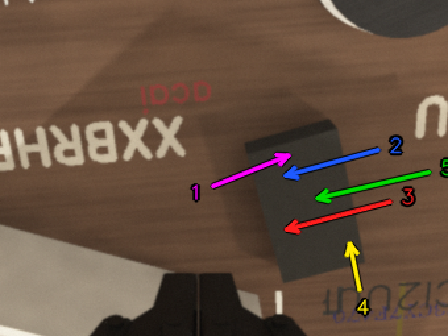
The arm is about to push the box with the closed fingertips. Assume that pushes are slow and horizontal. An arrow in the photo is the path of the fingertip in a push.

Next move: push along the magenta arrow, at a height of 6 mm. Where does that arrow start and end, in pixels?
From (213, 186) to (288, 155)

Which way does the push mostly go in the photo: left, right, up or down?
right

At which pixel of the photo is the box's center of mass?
(305, 203)

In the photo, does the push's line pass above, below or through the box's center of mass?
Above it

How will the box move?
It slides, and turns clockwise by about 35° (seen from above).
